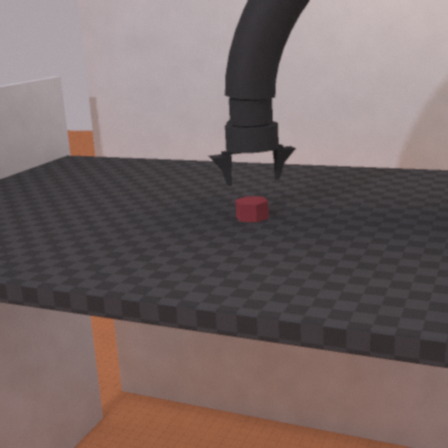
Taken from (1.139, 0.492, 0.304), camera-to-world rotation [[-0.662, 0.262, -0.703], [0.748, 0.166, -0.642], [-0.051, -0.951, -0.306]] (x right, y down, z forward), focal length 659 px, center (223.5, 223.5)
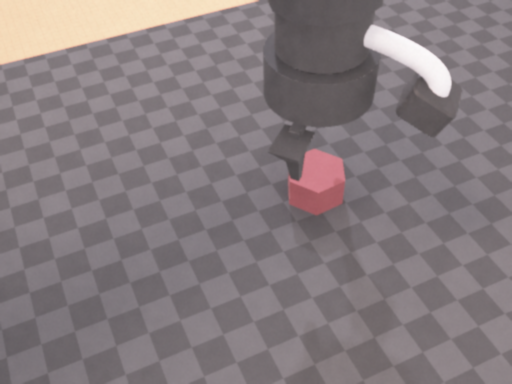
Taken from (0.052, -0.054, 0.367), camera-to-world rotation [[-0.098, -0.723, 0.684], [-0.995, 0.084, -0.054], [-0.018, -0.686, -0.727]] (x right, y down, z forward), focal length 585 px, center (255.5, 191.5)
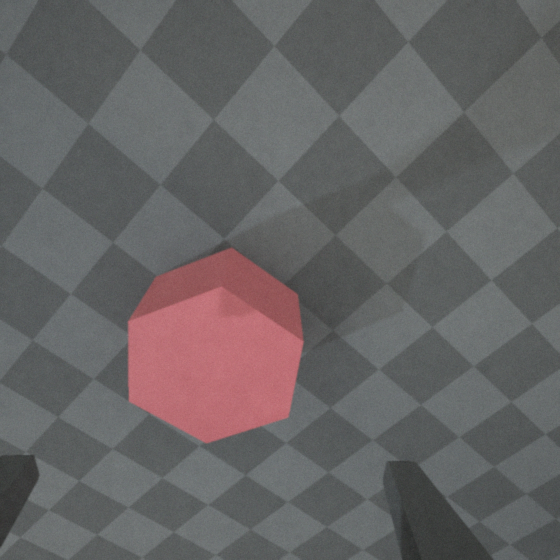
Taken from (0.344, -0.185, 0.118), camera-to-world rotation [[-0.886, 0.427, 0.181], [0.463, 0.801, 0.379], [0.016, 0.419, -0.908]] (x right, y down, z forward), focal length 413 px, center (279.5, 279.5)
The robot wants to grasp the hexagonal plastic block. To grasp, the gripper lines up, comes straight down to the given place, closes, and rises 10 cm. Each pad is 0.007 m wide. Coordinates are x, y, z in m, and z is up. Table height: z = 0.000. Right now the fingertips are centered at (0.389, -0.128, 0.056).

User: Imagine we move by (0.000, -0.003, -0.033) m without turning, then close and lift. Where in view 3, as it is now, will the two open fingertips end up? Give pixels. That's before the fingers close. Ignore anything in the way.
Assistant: (91, 359) and (350, 365)

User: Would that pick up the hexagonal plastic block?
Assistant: Yes.
